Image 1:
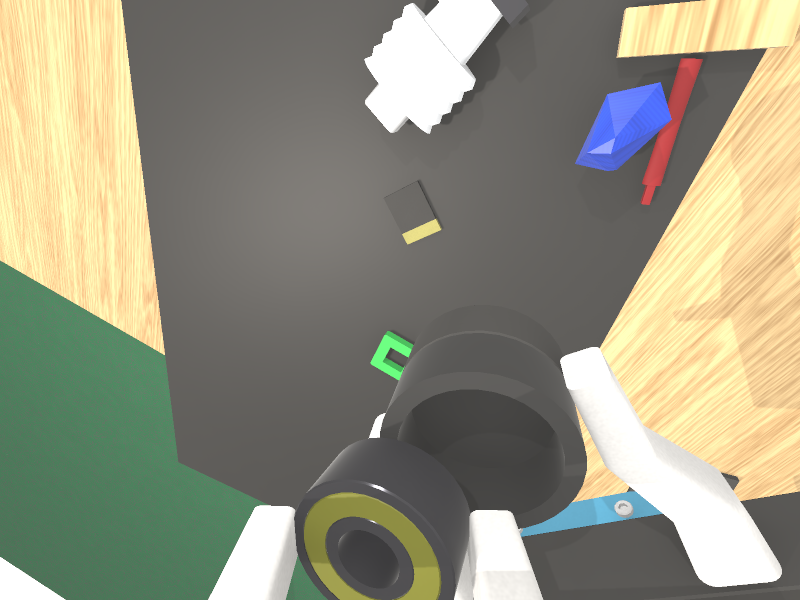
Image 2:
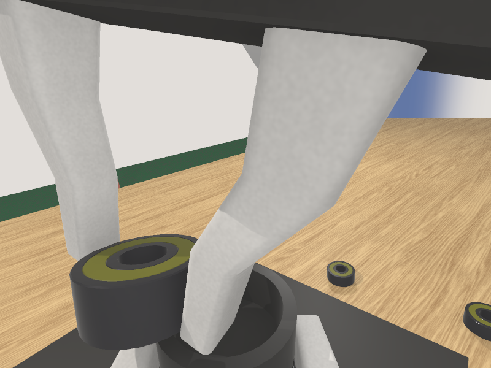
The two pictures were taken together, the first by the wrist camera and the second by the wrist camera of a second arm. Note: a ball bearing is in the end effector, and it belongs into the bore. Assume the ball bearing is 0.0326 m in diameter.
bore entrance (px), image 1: (477, 458)
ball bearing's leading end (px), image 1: (395, 506)
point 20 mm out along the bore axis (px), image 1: (468, 551)
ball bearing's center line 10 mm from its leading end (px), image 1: (376, 542)
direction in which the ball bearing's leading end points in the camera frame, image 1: [0.35, -0.24, 0.91]
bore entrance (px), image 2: (226, 302)
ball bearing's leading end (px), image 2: (149, 303)
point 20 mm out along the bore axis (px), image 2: (223, 242)
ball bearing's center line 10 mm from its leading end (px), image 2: (145, 268)
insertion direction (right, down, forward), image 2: [0.01, 0.94, 0.33]
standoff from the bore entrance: 4.0 mm
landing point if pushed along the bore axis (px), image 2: (151, 314)
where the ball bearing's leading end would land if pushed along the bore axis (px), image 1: (399, 491)

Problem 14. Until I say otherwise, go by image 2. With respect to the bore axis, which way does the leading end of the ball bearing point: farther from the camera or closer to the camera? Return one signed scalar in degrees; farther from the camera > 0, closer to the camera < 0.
-12

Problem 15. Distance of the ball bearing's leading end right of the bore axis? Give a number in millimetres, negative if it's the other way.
-20.9
